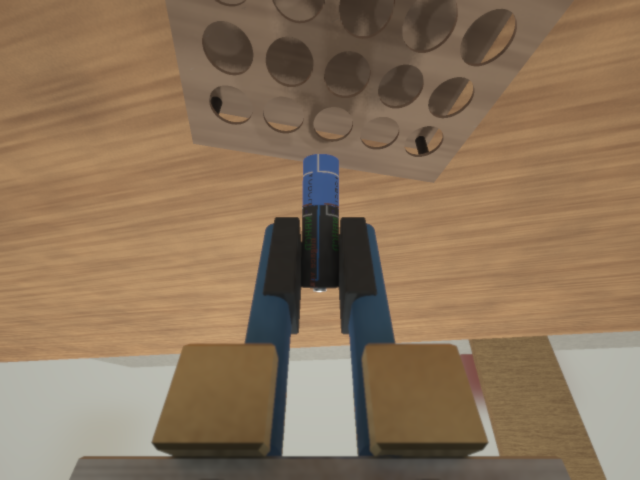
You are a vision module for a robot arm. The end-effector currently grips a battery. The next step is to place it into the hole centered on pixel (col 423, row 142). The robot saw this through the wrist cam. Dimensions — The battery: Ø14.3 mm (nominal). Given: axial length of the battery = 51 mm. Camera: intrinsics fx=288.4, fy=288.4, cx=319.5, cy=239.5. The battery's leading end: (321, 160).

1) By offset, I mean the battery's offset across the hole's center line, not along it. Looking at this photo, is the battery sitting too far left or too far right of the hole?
It's sitting too far left.
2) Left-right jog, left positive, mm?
-41.2 mm
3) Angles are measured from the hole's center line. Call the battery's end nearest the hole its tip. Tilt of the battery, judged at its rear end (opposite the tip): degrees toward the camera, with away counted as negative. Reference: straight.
-24°
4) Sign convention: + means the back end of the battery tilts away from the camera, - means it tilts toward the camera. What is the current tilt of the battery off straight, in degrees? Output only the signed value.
+24
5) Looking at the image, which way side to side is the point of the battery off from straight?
Right
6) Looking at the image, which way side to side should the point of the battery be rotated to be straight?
Left
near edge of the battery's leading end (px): (315, 153)
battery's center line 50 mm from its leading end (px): (319, 287)
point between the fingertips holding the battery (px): (319, 241)
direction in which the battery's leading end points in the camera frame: [0.01, -0.99, 0.13]
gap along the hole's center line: 9.8 mm
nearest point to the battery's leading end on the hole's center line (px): (428, 158)
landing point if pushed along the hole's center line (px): (321, 144)
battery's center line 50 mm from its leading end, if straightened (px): (320, 274)
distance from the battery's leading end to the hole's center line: 42.4 mm
